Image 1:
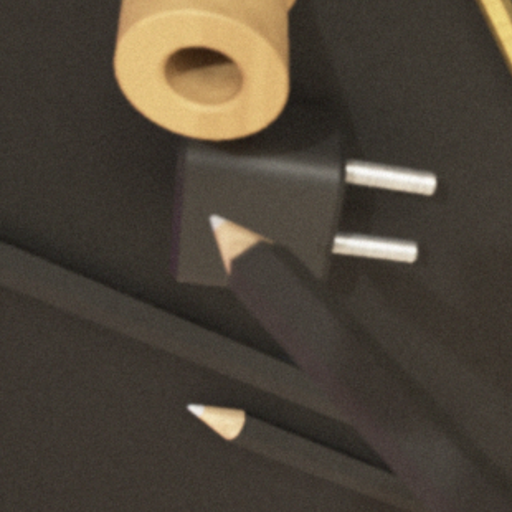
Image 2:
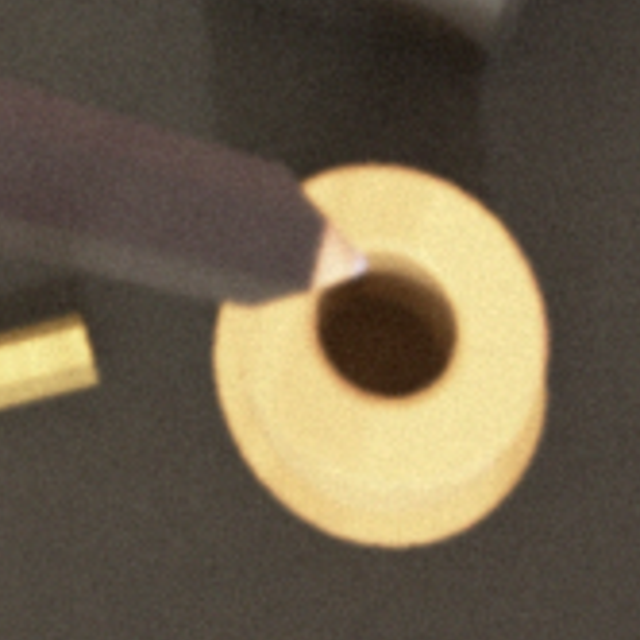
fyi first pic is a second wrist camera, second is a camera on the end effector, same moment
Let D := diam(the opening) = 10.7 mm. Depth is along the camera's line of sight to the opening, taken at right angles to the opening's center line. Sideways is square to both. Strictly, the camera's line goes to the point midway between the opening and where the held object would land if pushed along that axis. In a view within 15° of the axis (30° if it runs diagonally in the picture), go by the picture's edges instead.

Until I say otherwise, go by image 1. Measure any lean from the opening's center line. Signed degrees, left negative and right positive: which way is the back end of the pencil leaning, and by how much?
+28°
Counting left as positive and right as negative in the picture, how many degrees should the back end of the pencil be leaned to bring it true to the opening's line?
28°
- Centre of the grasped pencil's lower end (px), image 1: (213, 218)
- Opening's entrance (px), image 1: (203, 79)
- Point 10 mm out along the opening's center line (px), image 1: (201, 123)
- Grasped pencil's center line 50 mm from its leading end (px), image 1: (426, 448)
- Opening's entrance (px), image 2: (385, 322)
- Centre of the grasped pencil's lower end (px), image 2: (360, 262)
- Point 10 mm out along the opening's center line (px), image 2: (389, 305)
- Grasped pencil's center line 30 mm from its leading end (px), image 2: (107, 193)
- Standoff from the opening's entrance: 30.0 mm
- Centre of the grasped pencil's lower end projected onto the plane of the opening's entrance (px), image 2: (355, 319)
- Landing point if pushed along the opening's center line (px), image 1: (220, 79)
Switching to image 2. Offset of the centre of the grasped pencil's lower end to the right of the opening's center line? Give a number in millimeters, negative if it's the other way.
-2.2
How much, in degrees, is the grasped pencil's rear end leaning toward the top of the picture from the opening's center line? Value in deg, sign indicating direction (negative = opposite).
+2
